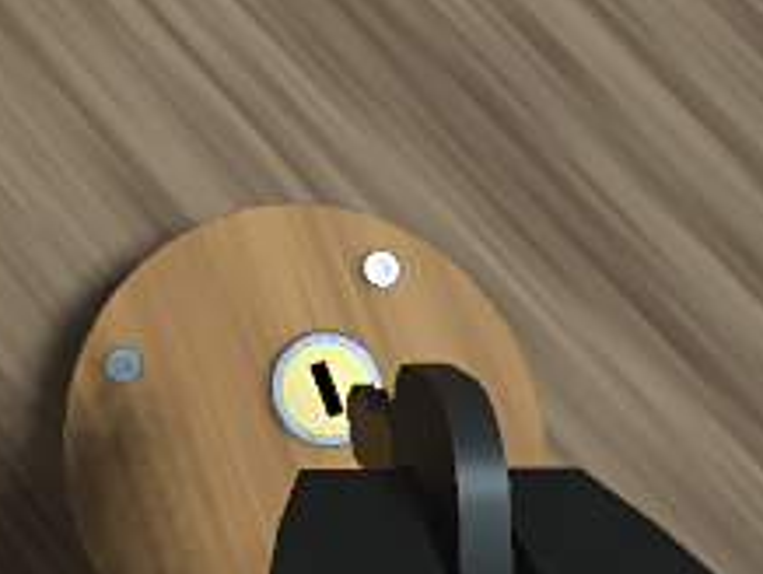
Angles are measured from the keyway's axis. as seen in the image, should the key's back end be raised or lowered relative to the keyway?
it should be raised.
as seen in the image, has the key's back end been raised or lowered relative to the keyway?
it's been lowered.
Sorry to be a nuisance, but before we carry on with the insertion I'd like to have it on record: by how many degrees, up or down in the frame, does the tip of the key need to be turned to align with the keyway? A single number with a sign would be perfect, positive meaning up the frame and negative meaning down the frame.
-6°
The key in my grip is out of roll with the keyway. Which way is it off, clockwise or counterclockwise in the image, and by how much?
Clockwise, by 20°.
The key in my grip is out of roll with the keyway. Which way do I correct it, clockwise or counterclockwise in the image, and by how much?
Counterclockwise, by 20°.
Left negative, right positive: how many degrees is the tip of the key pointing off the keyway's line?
-5°
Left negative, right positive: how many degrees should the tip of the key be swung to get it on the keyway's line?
5°
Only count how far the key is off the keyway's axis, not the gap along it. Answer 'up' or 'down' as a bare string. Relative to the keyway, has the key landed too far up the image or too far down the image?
up
